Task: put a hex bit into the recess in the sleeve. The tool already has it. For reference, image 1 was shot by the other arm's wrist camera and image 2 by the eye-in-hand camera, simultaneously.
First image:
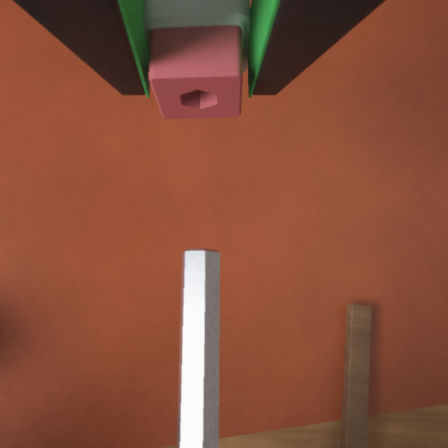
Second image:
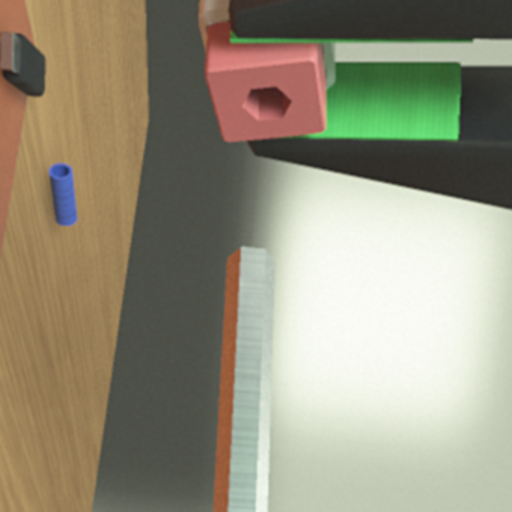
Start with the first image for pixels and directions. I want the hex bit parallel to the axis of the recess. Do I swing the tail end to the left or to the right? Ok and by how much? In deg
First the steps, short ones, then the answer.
Tip at x=200, y=250
30 mm back along its center line: x=197, y=430
If it were straight, that would be at x=199, y=430
The difference has a component of 2.2 px to the left
At about 6.02 px/mm, that's 2.2 / 6.02 = 0.4 mm
Its tail end leans asin(0.4 / 30) = 1° that way, so its tip points to the right
Answer: Right, 1°

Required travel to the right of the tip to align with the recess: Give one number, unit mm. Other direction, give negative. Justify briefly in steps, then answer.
Tip at x=200, y=250, recess at x=198, y=99
Gap along the axis ≈ 29.0 mm
Pushed straight in, it lands at x=201, y=103
Its miss has a component of 2.9 px to the right
Scale that way ≈ 5.15 px/mm
Offset = 2.9 / 5.15 = 0.6 mm
Answer: -0.6

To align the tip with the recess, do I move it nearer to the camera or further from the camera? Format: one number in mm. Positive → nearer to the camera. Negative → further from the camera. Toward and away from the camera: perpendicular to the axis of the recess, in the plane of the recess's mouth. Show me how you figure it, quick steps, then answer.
The first image: tip at x=200, y=250, recess at x=198, y=99
The second image: tip at x=251, y=257, recess at x=267, y=103
Let g be the gap along the axis, d the offset away from the first image's camera, and s the offset to the right in the first image
s ≈ 0.6 mm
In the first image it looks 26.6 mm out along the axis: 0.89 g + 0.45 d = 26.6
In the second image it looks -1.5 mm across the axis (right is positive): -0.99 d + 0.11 s = -1.5
Solving: g = 29.1 mm, d = 1.6 mm
Answer: 1.6

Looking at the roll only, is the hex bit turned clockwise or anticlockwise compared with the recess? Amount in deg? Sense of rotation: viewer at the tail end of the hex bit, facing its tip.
Clockwise, 16°
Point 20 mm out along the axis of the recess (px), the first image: x=198, y=200
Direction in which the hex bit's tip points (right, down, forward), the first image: [0.02, -0.97, 0.22]
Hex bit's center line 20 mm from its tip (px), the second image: x=246, y=375
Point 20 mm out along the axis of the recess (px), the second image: x=263, y=206
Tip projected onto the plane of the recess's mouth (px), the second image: x=257, y=106
